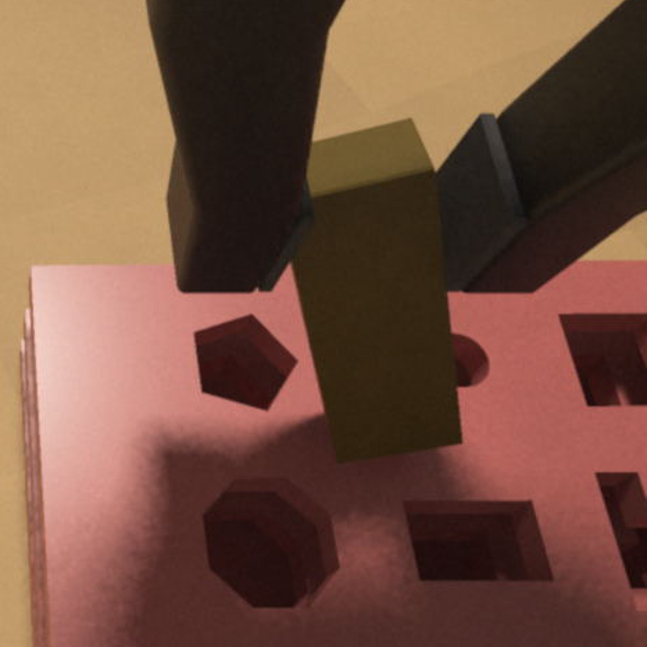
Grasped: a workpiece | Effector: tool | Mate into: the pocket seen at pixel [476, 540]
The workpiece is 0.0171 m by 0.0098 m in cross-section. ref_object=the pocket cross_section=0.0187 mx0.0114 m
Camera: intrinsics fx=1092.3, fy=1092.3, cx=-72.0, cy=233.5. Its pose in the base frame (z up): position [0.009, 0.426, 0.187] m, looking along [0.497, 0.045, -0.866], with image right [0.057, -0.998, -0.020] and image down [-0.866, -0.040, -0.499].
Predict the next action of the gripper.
Swing the workpiece's tail end 20.0° right and 18.0° down in the image, pivoting on its leading end. Move the workpiece 10.5 mm right and 15.2 mm down in the image. Then guide it straight in.
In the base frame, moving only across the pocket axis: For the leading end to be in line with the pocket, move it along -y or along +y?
-y
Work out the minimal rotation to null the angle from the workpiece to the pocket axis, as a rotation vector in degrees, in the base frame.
[21, -17, 0]
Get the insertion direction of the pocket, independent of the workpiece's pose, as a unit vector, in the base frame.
[0.00, 0.00, -1.00]
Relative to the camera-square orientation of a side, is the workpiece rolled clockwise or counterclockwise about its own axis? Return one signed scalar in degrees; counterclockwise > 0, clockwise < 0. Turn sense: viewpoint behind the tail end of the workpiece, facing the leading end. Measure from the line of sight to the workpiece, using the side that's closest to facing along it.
+6.2
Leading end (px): [391, 428]
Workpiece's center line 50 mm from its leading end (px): [348, 176]
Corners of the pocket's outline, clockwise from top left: [402, 500], [531, 500], [554, 580], [419, 581]
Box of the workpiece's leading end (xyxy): [324, 391, 463, 465]
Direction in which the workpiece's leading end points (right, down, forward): [0.36, 0.71, 0.61]
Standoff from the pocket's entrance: 4.4 mm
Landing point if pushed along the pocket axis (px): [381, 438]
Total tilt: 27.4°
